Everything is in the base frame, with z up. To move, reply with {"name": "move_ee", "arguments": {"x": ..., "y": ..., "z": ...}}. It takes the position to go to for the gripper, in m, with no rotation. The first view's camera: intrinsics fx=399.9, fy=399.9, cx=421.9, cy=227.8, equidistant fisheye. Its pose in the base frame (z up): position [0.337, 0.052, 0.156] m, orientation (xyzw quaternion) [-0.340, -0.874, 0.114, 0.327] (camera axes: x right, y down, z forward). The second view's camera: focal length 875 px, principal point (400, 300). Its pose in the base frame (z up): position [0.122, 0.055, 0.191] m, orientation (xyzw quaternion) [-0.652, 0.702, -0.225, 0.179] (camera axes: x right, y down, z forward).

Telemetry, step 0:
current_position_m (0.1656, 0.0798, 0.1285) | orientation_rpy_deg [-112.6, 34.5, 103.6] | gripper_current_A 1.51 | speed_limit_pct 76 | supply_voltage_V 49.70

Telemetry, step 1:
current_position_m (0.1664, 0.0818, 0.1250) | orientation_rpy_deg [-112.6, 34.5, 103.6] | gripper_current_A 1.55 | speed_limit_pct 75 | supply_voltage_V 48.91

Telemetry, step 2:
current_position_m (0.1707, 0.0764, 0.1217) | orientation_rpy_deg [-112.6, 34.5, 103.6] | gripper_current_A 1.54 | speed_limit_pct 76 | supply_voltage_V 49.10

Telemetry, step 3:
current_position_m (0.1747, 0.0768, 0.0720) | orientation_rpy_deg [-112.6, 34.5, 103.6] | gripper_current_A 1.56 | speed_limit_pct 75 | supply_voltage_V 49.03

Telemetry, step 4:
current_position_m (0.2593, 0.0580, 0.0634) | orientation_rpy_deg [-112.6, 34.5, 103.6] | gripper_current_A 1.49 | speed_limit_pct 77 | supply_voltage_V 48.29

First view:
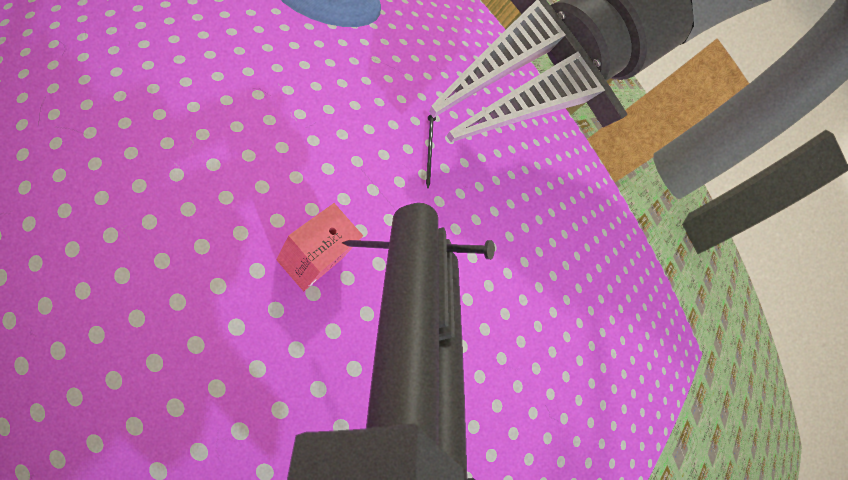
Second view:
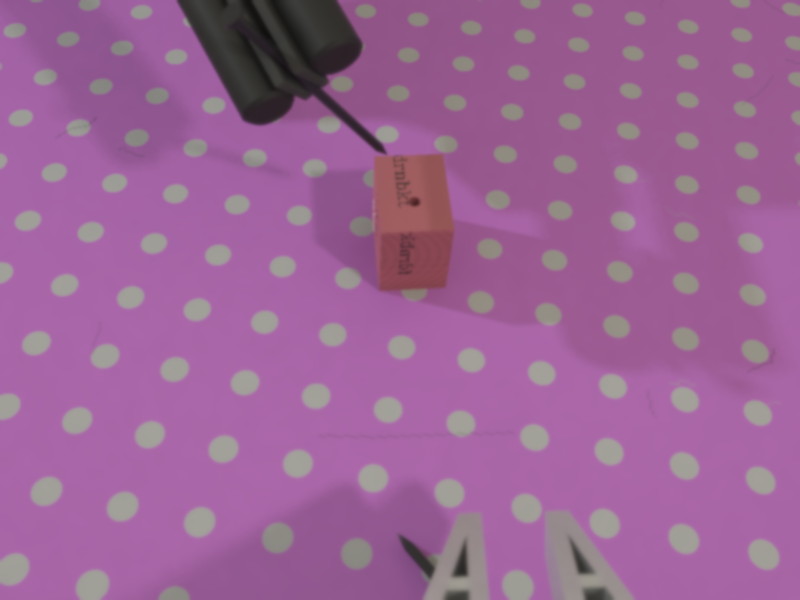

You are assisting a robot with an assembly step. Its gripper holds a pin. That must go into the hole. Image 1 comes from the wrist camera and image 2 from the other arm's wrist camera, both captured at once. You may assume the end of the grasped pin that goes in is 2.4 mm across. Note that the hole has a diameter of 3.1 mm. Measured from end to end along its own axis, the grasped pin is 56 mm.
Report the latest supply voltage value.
48.29 V
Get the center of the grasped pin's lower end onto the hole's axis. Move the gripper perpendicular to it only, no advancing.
{"name": "move_ee", "arguments": {"x": 0.2528, "y": 0.0514, "z": 0.0634}}
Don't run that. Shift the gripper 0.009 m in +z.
{"name": "move_ee", "arguments": {"x": 0.2593, "y": 0.0580, "z": 0.0724}}
